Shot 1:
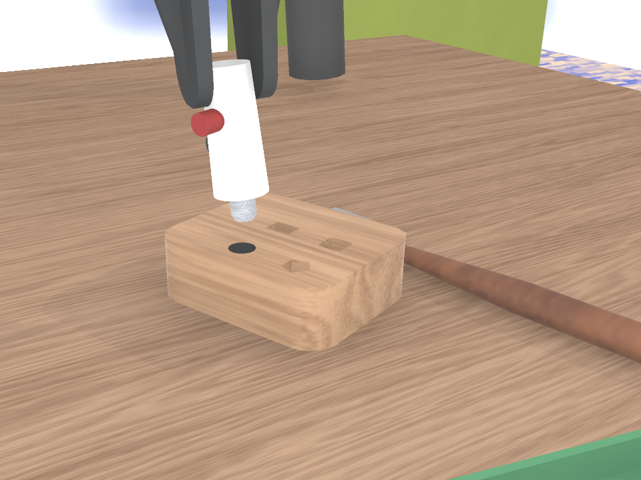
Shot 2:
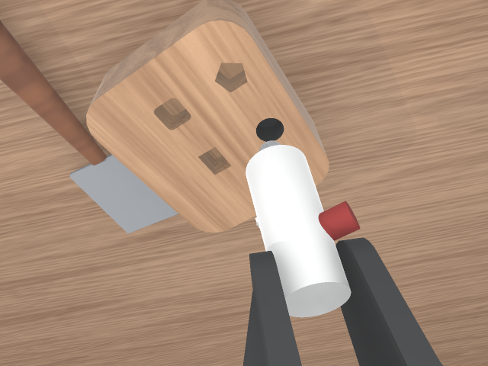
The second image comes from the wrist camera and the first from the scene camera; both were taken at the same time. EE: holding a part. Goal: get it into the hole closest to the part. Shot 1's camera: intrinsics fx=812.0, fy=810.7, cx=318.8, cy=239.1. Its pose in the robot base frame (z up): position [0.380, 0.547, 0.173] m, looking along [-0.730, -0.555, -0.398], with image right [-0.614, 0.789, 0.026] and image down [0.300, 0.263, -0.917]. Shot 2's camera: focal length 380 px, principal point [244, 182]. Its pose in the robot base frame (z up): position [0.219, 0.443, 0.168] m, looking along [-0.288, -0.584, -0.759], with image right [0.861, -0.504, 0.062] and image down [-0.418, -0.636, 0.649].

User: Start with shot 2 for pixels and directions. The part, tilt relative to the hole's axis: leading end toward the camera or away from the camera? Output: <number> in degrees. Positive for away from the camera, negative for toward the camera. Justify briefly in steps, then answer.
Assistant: If it were straight, the part would be seen about 36° from end-on
It's seen about 42° from end-on
Its tail end leans 42 - 36 = 6° away from the camera, so its leading end points toward the camera
=> -6

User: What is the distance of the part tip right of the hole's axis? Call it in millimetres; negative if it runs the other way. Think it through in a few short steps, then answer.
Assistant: Leading end at [270, 148], hole at [269, 130]
Gap along the axis ≈ 10.4 mm
Pushed straight in, it lands at [266, 130]
Its miss has a component of 3.3 px left
Scale that way ≈ 3.04 px/mm
Offset = 3.3 / 3.04 = 1.1 mm
=> -1.1

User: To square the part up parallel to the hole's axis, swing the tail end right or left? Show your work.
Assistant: Leading end at [270, 148]
50 mm back along its center line: [314, 296]
If it were straight, that would be at [297, 286]
The difference has a component of 15.3 px right
At about 4.69 px/mm, that's 15.3 / 4.69 = 3.3 mm
Its tail end leans asin(3.3 / 50) = 4° that way, so its leading end points left
=> left
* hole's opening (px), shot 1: [242, 247]
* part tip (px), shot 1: [244, 218]
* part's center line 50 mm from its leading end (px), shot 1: [225, 66]
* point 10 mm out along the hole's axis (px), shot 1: [241, 220]
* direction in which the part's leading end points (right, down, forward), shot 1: [0.09, 0.93, 0.35]
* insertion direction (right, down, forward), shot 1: [-0.03, 0.92, 0.40]
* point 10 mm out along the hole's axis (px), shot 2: [273, 147]
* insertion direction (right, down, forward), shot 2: [-0.06, -0.65, 0.76]
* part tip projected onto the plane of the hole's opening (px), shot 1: [245, 247]
